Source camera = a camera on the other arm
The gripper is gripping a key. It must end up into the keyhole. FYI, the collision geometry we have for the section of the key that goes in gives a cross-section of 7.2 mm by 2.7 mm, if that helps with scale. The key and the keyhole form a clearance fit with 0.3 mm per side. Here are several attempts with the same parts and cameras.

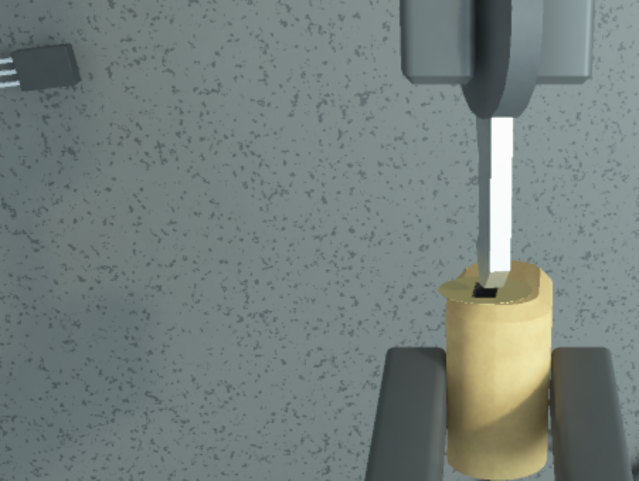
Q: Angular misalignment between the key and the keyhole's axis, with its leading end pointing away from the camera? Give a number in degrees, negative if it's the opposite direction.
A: 0
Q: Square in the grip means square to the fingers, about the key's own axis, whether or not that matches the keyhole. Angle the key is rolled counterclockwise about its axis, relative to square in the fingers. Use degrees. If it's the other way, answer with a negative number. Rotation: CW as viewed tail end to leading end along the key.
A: 11
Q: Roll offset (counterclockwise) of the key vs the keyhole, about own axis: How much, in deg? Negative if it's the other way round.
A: 21

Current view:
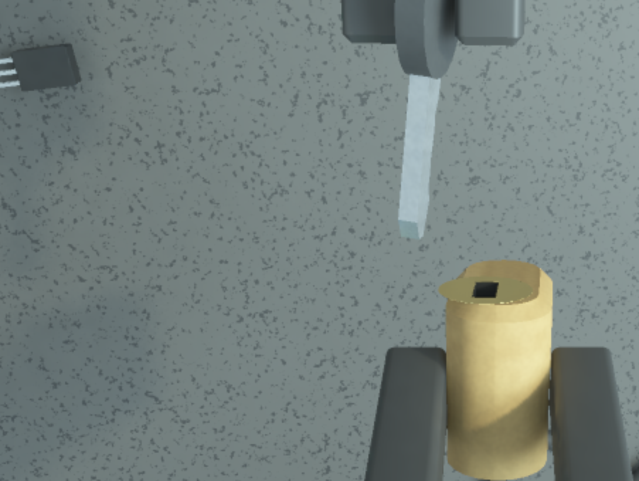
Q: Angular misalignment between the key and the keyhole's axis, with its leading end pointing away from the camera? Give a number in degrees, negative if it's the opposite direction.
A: 1
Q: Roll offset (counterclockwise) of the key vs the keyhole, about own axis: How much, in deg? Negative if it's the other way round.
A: -6

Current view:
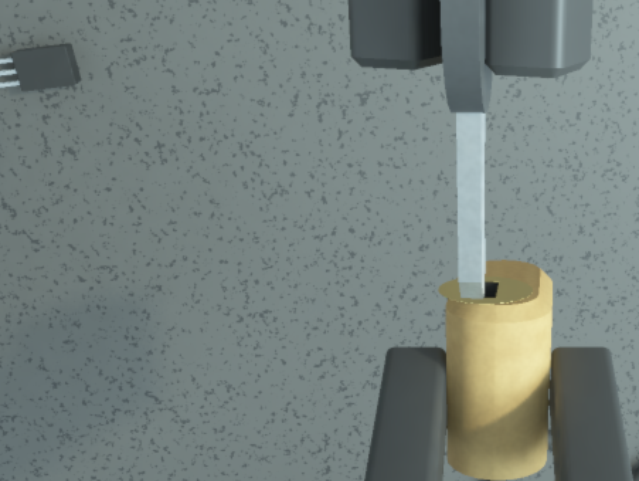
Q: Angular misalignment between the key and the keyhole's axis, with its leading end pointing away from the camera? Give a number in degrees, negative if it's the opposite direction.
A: 5
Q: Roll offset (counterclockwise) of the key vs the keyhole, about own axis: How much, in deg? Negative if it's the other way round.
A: 0

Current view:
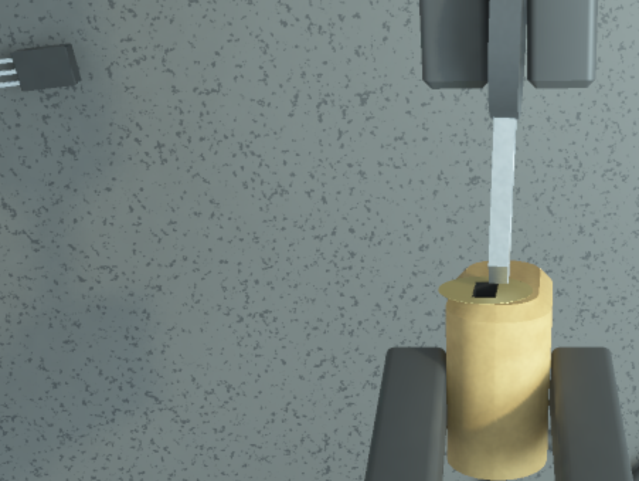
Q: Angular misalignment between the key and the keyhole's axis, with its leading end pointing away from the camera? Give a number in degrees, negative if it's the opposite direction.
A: -2
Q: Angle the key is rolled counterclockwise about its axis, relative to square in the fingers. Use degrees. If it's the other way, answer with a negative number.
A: 0
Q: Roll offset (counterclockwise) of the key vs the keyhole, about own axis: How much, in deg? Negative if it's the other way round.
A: 0

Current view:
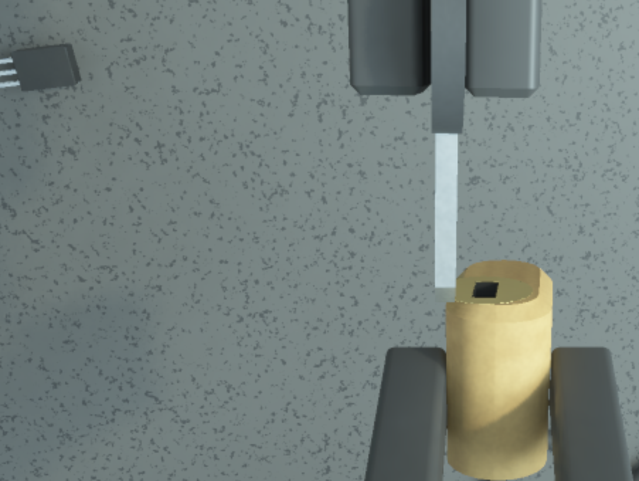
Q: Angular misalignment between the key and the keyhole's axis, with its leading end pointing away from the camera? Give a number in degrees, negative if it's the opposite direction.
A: 2
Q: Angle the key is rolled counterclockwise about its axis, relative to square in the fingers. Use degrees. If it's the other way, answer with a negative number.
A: 7
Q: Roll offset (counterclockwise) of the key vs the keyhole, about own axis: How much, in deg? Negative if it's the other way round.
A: 7

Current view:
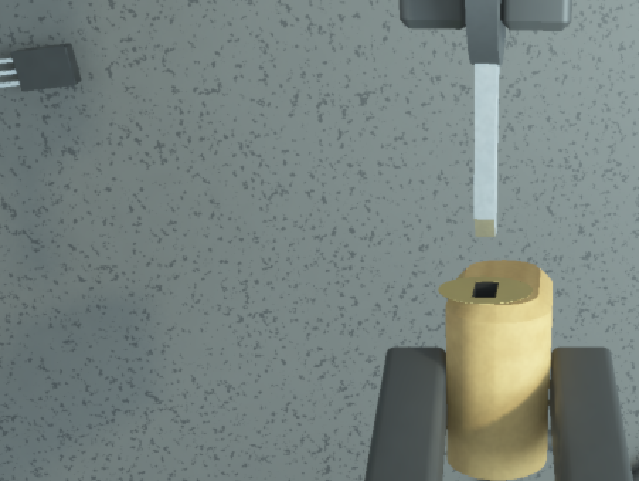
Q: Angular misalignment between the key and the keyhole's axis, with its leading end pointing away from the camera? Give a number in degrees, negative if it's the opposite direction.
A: 0
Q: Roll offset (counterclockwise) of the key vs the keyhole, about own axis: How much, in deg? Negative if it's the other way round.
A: 0

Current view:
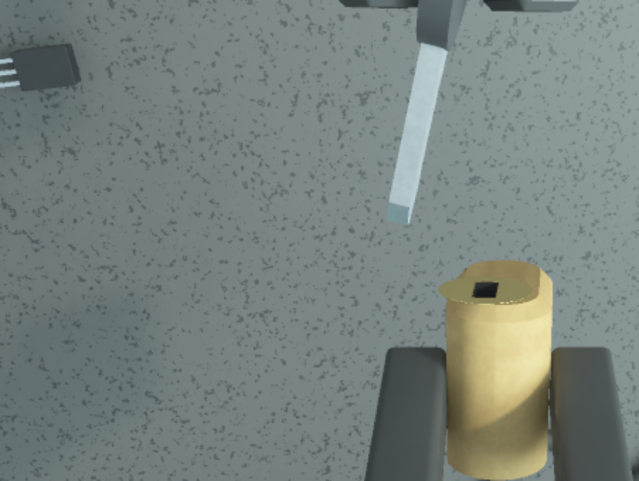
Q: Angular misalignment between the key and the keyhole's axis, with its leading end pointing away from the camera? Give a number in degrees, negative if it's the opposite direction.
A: 2
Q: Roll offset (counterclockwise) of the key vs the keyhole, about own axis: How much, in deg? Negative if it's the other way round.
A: 1

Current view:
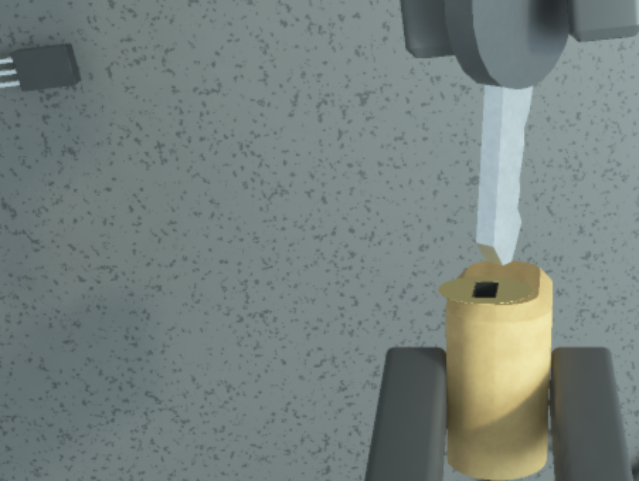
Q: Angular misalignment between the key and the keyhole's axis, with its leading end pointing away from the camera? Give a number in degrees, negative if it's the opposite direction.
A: 2
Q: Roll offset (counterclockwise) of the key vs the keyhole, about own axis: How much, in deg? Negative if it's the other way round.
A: -29
